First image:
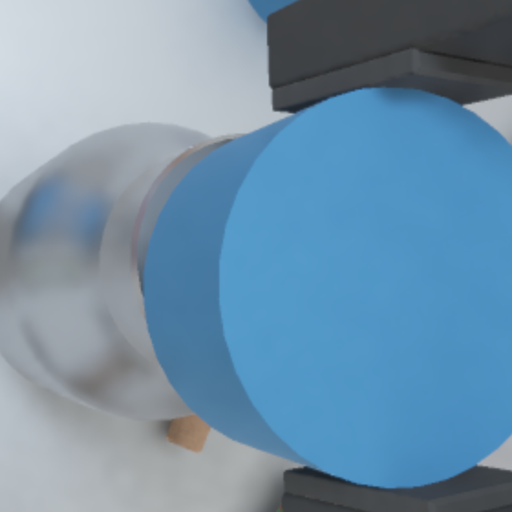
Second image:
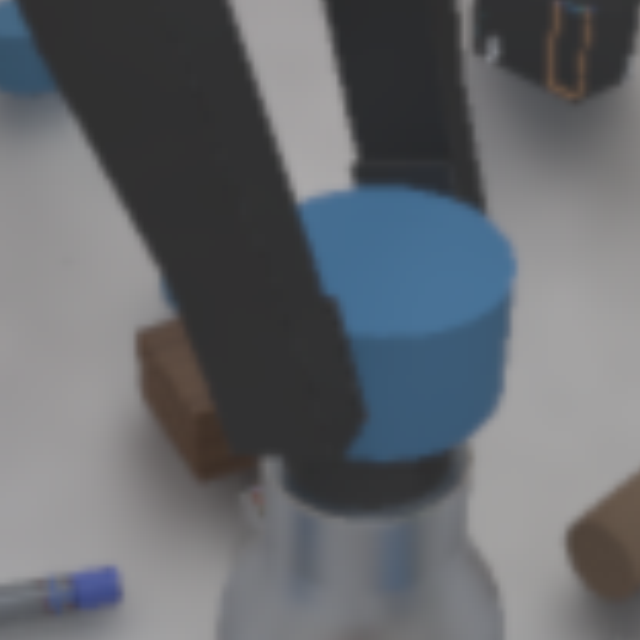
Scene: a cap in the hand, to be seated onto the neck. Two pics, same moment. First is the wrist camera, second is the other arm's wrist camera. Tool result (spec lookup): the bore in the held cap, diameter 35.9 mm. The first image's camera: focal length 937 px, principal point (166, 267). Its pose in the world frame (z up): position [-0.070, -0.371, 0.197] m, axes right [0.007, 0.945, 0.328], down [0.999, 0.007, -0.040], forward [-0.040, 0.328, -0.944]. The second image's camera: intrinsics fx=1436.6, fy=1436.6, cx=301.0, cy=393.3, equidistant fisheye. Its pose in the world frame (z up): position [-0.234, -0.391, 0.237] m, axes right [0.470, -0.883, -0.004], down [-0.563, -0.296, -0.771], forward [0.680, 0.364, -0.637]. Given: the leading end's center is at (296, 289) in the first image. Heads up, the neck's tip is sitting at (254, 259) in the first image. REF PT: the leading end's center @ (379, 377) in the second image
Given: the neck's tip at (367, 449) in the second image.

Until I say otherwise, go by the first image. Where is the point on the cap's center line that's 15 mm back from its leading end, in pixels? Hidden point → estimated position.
(360, 287)
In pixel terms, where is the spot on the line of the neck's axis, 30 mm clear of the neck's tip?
(374, 245)
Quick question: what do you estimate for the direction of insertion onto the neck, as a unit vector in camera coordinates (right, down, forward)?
[-0.33, 0.04, 0.94]
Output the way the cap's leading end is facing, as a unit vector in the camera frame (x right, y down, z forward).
[-0.33, 0.04, 0.94]
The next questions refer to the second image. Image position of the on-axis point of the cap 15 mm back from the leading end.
(381, 300)
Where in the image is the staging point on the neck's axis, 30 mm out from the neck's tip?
(372, 298)
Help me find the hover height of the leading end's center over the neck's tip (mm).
11.7
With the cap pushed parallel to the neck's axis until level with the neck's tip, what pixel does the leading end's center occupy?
(376, 433)
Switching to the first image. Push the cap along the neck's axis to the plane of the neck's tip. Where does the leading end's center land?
(256, 291)
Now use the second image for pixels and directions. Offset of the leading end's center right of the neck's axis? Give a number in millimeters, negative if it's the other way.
1.5
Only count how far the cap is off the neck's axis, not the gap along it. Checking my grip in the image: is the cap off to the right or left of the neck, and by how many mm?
Right, 1.5 mm
